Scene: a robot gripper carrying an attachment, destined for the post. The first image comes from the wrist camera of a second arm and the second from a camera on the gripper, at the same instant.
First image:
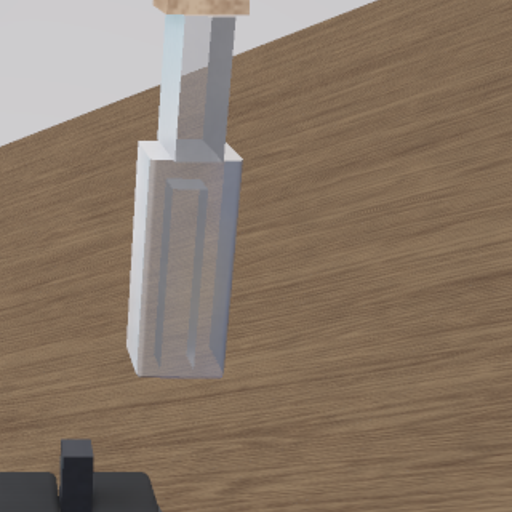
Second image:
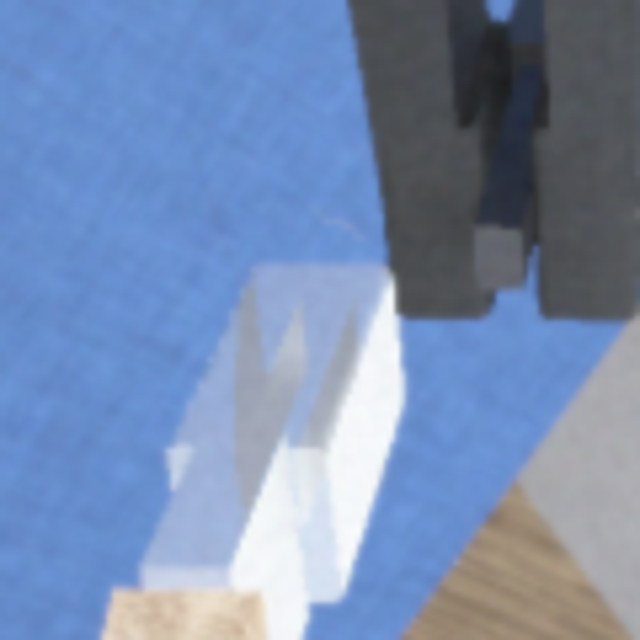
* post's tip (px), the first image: [77, 447]
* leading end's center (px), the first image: [173, 362]
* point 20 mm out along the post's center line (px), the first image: [82, 279]
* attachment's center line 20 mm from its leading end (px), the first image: [186, 184]
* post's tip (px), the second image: [498, 260]
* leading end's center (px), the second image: [330, 334]
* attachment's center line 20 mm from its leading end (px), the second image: [268, 493]
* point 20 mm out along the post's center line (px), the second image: [463, 397]
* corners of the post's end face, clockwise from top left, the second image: [473, 227], [521, 228], [523, 291], [476, 291]
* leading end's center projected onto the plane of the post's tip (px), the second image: [355, 268]
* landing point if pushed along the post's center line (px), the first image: [168, 444]
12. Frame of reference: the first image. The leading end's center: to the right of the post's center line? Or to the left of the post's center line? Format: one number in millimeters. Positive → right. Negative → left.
10.6
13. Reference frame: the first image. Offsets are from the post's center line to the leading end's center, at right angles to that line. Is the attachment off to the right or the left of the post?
It's off to the right.
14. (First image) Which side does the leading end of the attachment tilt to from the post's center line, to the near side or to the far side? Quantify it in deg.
0.9 degrees to the near side
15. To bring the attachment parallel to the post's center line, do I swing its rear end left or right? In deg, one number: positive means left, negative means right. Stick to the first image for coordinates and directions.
0.6
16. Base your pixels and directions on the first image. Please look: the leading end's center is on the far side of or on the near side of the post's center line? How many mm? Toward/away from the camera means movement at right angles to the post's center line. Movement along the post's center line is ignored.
2.0 mm to the far side
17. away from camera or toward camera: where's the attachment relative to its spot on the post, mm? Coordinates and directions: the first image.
away from camera, 2.0 mm
